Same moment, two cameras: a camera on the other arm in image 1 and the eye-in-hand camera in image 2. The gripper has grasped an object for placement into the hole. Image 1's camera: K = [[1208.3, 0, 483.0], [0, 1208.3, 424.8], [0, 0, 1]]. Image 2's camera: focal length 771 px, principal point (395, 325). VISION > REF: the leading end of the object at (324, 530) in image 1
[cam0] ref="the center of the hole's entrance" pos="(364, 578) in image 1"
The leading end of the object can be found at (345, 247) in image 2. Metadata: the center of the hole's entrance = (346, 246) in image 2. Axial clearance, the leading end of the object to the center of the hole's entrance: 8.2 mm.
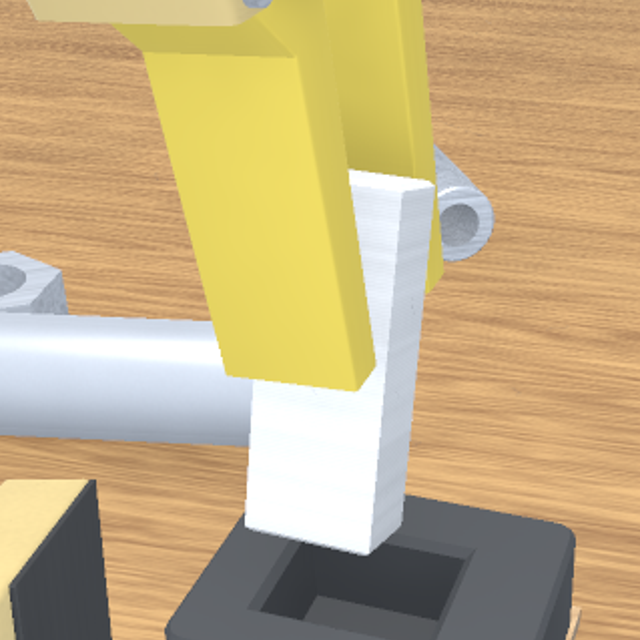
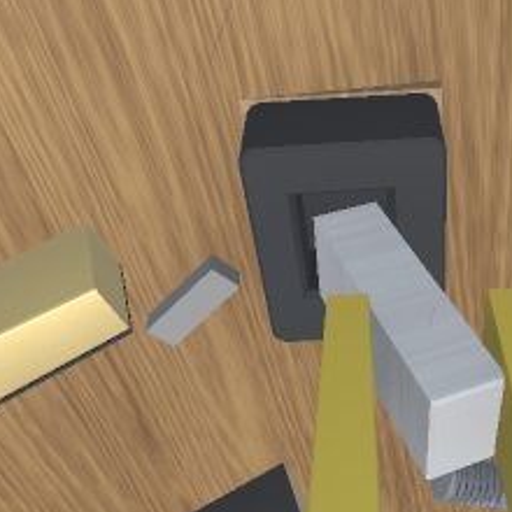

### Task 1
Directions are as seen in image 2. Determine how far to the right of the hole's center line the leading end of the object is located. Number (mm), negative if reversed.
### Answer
0
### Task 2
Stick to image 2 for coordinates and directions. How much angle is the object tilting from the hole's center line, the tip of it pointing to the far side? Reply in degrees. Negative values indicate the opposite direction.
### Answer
1
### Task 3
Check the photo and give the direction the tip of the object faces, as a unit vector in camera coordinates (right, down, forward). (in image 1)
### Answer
[-0.11, 0.95, 0.28]
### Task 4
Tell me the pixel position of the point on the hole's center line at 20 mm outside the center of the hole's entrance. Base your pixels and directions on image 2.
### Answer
(348, 307)
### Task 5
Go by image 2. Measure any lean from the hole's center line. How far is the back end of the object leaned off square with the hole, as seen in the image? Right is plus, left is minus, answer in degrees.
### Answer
21°
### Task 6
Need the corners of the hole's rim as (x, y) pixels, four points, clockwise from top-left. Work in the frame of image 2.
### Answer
(294, 198), (389, 192), (393, 288), (308, 294)
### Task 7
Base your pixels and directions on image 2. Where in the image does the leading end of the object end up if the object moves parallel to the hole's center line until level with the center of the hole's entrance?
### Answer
(345, 223)
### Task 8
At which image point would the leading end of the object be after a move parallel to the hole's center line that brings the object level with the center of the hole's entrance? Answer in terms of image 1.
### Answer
(328, 570)
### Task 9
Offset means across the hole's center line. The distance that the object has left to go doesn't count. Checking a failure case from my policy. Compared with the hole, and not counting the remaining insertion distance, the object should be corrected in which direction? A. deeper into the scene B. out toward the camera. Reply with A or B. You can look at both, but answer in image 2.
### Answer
A
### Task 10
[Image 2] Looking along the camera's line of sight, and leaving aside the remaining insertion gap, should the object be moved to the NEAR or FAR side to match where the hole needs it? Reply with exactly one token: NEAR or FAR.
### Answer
FAR
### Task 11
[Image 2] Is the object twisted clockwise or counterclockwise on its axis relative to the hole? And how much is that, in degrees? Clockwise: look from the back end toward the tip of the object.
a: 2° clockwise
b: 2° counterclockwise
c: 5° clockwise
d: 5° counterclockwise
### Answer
a
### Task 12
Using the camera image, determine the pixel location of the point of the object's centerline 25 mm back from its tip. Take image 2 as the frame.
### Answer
(394, 322)
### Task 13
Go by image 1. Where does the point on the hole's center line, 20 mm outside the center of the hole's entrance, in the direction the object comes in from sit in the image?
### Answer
(357, 477)
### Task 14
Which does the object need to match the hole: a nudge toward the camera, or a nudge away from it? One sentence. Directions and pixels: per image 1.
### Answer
It needs a nudge toward the camera.
